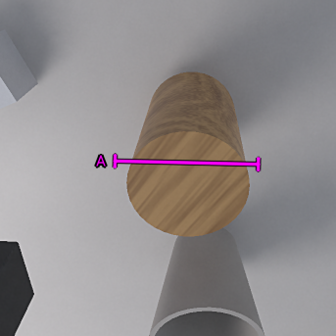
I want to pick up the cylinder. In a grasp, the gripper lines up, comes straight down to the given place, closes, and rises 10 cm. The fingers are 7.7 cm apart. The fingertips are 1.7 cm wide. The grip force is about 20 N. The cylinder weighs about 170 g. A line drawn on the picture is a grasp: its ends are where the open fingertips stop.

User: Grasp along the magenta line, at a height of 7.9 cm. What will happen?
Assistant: It's held firmly, and lifts cleanly.
